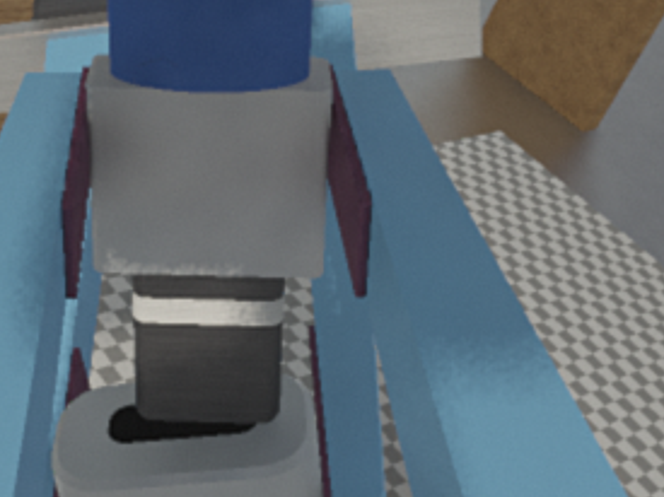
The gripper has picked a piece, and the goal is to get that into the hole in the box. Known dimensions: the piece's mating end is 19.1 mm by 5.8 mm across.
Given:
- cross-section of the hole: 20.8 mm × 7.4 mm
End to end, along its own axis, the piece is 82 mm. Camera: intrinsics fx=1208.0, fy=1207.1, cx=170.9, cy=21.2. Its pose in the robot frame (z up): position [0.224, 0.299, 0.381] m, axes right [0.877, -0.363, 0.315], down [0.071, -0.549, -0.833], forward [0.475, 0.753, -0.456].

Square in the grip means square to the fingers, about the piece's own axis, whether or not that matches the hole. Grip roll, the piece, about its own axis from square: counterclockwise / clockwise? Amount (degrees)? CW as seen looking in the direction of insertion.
clockwise, 3 degrees

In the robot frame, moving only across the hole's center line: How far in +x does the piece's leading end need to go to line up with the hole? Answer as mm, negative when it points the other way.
-2.2

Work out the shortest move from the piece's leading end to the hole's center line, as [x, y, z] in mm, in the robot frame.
[-2.2, 3.5, -1.9]

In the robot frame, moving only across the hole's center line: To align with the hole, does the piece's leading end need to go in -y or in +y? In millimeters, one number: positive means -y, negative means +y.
-3.5

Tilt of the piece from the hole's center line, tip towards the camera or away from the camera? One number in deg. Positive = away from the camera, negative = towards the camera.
0

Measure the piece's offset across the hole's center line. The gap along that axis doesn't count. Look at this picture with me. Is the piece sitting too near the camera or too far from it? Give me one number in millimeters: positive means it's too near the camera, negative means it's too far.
+2.9 mm

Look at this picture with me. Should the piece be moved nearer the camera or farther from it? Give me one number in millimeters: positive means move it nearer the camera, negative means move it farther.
-2.9 mm

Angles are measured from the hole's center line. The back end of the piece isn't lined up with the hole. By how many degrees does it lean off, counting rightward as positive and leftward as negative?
+9°

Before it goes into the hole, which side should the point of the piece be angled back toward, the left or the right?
It should be angled back toward the right.

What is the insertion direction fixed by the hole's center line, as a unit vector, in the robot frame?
[0.40, -0.24, -0.89]

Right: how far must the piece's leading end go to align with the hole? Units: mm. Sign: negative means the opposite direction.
-3.5
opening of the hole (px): [183, 419]
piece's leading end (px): [207, 407]
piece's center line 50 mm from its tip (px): [209, 68]
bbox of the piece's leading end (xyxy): [139, 391, 276, 423]
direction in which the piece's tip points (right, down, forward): [0.01, 0.92, 0.40]
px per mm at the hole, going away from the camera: 5.2
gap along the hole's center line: 3.7 mm
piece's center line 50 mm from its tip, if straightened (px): [145, 76]
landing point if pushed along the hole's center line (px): [211, 428]
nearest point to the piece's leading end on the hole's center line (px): [179, 398]
